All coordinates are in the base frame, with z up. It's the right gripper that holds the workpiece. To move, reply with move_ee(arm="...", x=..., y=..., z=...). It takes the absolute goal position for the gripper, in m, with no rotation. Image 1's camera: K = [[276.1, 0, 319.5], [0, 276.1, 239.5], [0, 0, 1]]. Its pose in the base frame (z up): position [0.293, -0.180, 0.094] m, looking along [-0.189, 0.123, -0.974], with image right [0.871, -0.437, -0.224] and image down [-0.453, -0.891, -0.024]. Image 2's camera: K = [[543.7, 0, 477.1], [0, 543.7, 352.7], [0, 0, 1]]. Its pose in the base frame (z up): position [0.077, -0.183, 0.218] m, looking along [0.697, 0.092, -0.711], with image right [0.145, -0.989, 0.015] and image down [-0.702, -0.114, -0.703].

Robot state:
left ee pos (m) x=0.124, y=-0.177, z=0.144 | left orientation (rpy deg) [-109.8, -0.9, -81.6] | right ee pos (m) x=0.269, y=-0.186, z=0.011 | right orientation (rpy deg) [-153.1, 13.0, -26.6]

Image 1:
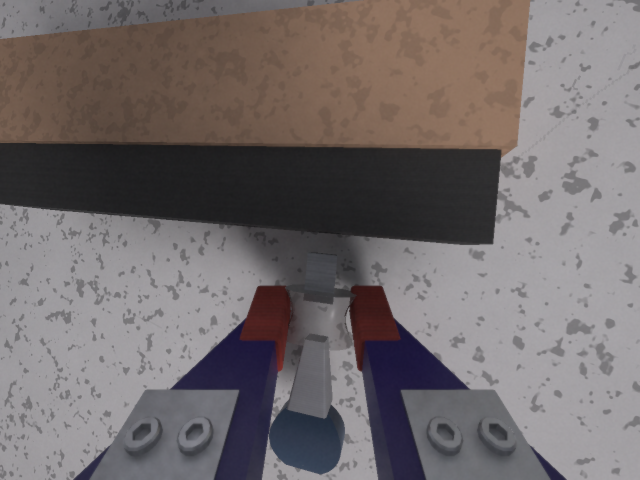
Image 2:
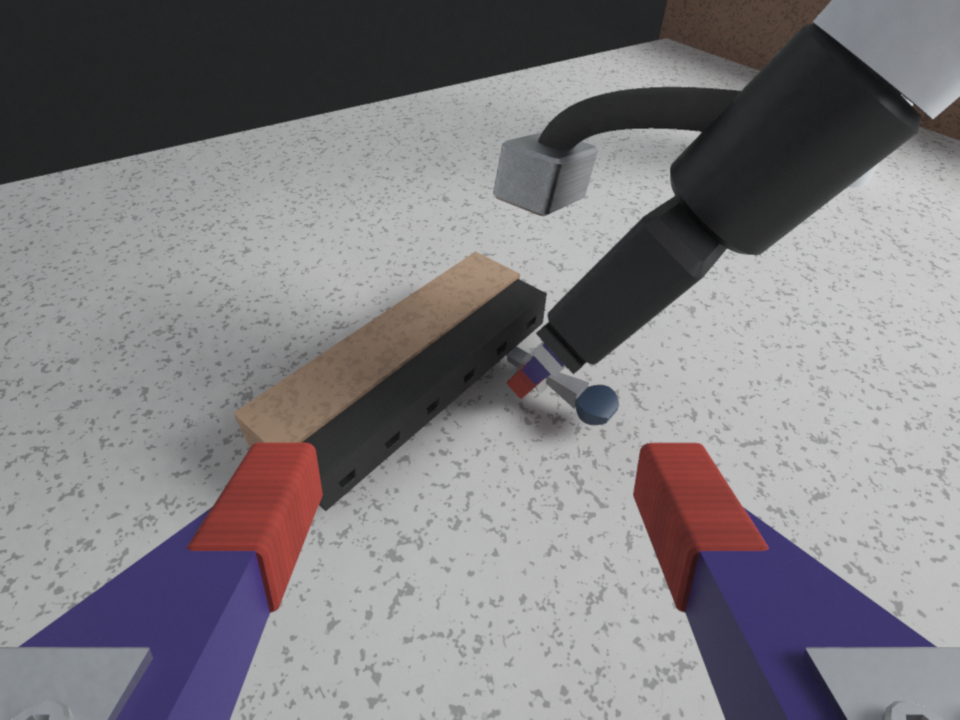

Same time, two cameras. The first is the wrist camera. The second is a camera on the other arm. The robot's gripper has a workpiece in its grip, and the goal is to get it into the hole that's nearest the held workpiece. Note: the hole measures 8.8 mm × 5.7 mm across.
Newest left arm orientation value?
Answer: [-109.8, -0.9, -81.6]
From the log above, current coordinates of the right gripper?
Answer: x=0.269, y=-0.186, z=0.011
